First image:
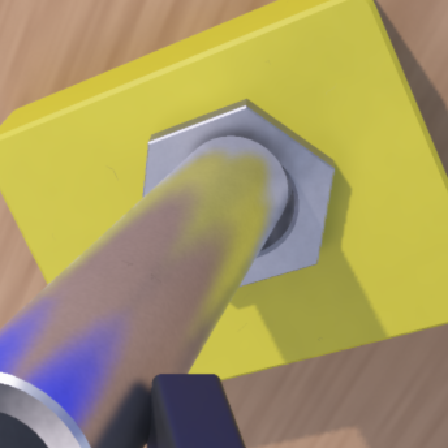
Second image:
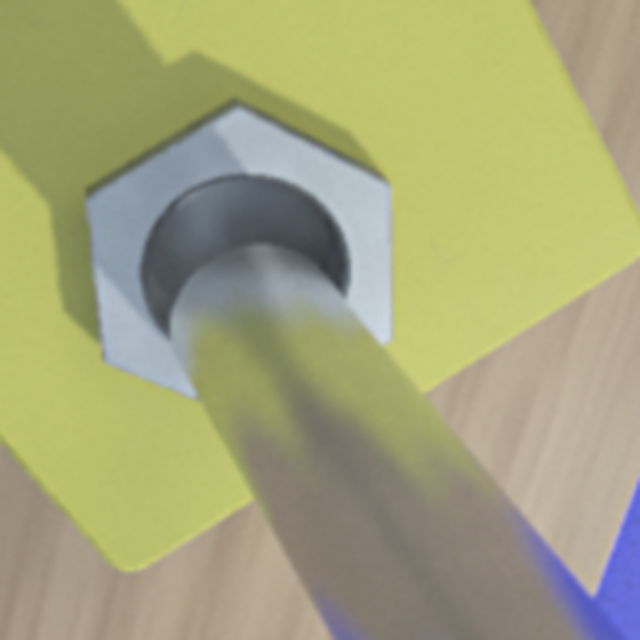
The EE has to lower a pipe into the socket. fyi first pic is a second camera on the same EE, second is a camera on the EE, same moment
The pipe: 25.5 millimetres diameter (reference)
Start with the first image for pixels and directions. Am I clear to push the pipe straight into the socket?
Not yet. Tilt the pipe's rear end 10° to the right and 5° further from the camera, pivoting on its tip. Shift the pipe 6 mm further from the camera. Then push it straight in.
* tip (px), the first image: (233, 187)
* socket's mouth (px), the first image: (232, 203)
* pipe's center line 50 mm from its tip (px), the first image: (176, 256)
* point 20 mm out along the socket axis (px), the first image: (227, 237)
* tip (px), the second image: (254, 323)
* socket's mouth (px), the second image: (247, 273)
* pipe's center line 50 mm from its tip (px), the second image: (371, 492)
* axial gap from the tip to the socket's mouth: 5 mm
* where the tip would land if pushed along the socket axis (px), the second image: (251, 312)
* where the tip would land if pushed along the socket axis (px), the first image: (234, 180)
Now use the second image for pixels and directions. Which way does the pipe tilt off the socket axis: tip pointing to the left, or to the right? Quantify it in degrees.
left, 9°
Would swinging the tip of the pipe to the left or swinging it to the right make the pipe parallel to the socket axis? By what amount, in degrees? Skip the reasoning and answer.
right, 9°
